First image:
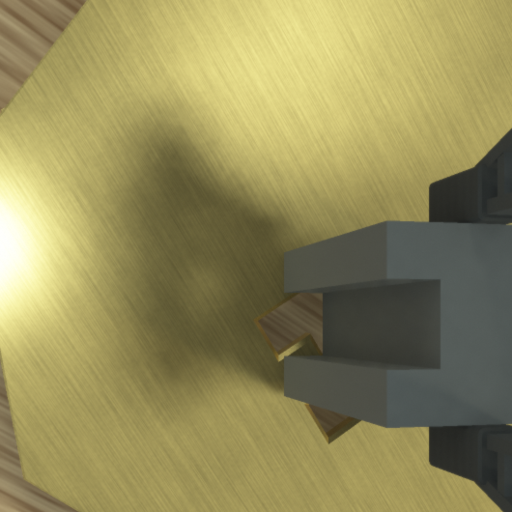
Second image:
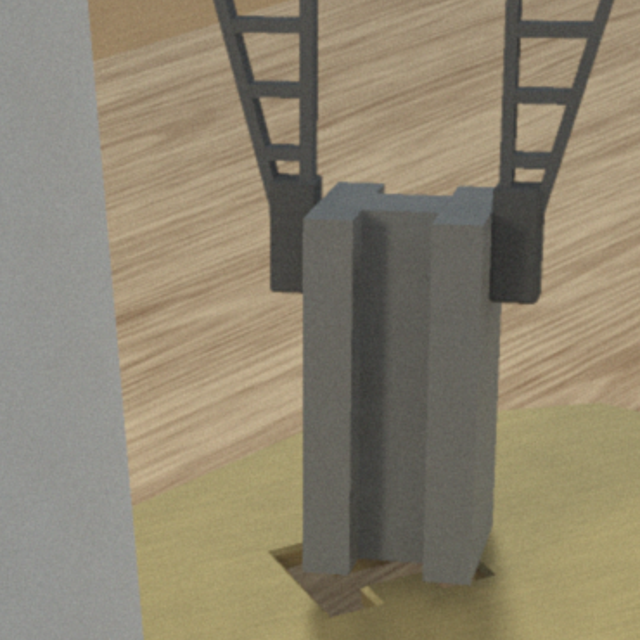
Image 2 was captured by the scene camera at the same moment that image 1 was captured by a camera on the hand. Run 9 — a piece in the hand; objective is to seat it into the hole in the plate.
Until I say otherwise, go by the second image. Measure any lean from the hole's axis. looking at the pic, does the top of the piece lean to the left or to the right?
right
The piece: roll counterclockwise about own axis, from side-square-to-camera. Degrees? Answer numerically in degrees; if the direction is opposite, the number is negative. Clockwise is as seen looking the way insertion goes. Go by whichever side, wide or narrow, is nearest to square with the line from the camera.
-9
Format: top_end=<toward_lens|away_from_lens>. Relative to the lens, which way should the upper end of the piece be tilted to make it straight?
top_end=toward_lens
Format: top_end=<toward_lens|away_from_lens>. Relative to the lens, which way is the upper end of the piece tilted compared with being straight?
top_end=away_from_lens
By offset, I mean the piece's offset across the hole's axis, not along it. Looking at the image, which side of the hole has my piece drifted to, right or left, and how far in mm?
Right, 4.4 mm
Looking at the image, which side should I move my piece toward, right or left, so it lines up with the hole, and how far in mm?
Left, 4.4 mm
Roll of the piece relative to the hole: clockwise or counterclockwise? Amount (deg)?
clockwise, 33°
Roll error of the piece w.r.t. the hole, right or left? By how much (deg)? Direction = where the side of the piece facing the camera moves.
left, 33°
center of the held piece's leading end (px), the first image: (352, 324)
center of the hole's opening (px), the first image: (351, 341)
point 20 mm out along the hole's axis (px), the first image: (387, 350)
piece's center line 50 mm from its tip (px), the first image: (438, 324)
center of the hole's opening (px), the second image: (378, 562)
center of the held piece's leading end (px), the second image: (400, 548)
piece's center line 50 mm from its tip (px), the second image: (405, 296)
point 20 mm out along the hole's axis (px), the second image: (370, 468)
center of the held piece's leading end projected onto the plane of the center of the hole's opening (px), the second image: (401, 560)
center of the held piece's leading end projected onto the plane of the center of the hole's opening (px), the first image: (348, 323)
